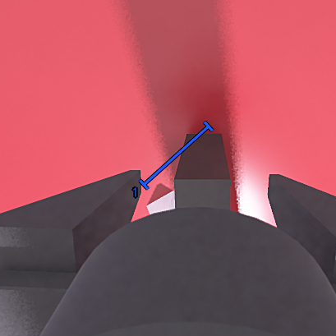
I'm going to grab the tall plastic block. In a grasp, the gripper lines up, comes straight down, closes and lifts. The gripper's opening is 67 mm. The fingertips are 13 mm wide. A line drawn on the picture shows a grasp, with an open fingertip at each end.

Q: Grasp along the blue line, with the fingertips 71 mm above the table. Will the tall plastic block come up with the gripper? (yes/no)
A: no
